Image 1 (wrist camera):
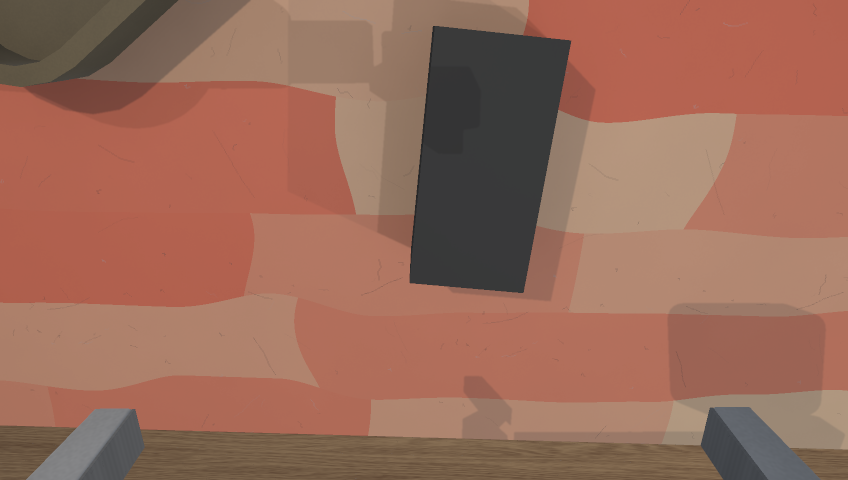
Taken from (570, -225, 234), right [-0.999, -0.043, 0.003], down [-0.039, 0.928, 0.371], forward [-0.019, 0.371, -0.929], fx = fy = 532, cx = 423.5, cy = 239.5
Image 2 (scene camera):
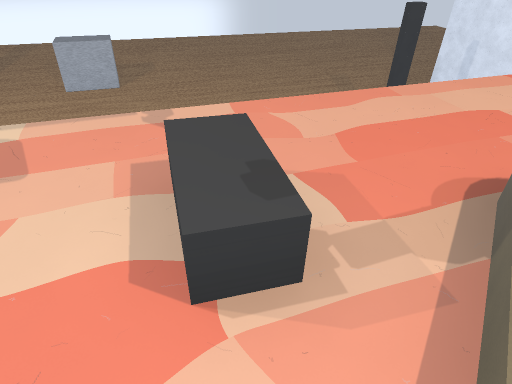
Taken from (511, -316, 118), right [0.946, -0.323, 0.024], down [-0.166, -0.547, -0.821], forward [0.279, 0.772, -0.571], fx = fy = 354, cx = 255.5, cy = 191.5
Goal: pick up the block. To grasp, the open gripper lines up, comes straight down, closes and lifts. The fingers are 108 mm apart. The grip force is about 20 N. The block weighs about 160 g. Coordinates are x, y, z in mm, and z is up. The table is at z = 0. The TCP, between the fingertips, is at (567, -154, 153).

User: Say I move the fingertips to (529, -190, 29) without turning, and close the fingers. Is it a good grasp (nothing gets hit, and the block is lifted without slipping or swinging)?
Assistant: Yes.

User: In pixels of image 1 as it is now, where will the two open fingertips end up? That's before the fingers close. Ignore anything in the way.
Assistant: (385, 132) and (665, 132)
